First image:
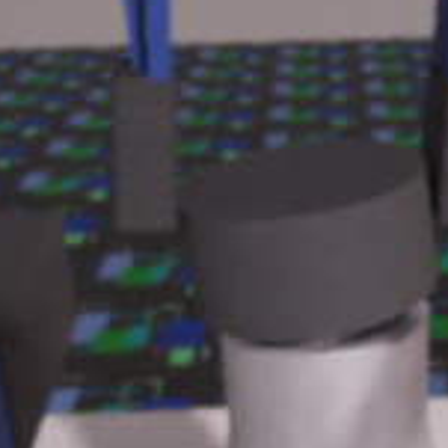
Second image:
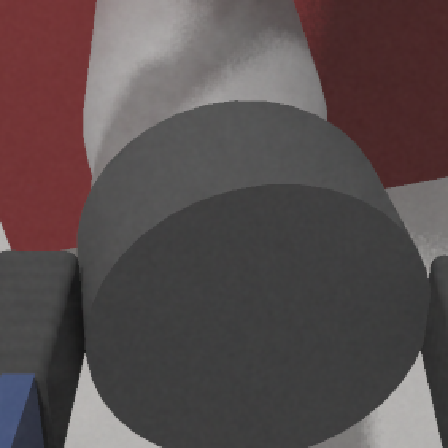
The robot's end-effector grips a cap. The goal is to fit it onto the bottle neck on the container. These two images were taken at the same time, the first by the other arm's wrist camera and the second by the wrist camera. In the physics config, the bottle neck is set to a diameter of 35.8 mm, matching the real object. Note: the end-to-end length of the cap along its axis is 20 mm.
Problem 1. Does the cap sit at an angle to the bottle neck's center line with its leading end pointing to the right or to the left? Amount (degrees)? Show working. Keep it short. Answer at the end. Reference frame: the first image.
Leading end at (317, 288)
10 mm back along its center line: (308, 232)
If it were straight, that would be at (314, 232)
The difference has a component of 6.5 px to the left
At about 6.16 px/mm, that's 6.5 / 6.16 = 1.1 mm
Its back end leans asin(1.1 / 10) = 6° that way, so its leading end points to the right
Final answer: 6° right

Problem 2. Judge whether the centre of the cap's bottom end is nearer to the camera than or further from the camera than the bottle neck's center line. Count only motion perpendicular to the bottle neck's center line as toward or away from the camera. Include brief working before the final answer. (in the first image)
The first image: leading end at (317, 288), bottle neck at (323, 308)
The second image: leading end at (234, 241), bottle neck at (219, 250)
Let g be the gap along the axis, d the offset away from the first image's camera, and s the offset to the right in the first image
s ≈ -1.0 mm
In the first image it looks 3.3 mm out along the axis: 0.91 g + 0.41 d = 3.3
In the second image it looks -0.8 mm out along the axis: 0.54 g + 0.82 d - 0.2 s = -0.8
Solving: g = 5.9 mm, d = -5.1 mm
Final answer: nearer
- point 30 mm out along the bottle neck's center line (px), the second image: (233, 391)
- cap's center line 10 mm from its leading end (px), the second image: (248, 287)
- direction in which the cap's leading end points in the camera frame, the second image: [-0.21, -0.61, 0.77]
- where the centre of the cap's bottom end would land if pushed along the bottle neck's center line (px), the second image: (231, 218)
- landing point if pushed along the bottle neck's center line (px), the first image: (318, 320)
